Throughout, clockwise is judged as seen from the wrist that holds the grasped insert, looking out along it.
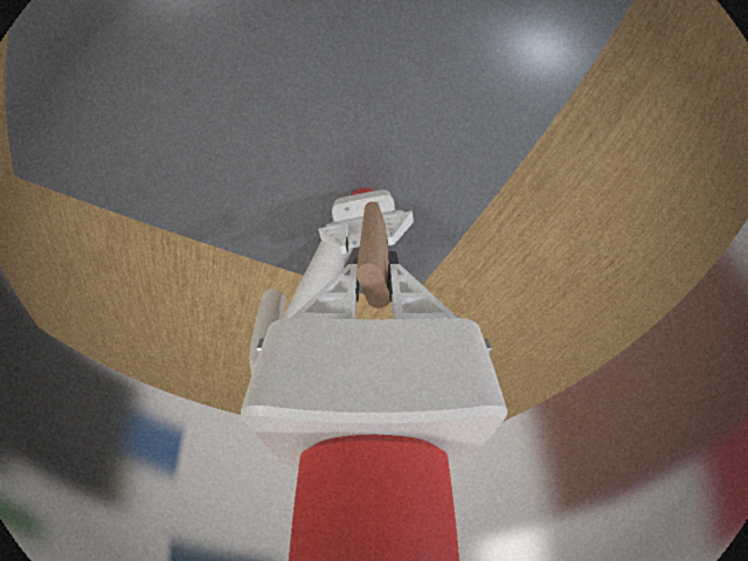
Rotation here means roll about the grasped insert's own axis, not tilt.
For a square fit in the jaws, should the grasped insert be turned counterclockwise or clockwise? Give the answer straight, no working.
clockwise

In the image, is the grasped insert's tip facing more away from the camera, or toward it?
away

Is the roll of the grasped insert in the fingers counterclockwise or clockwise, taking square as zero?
counterclockwise
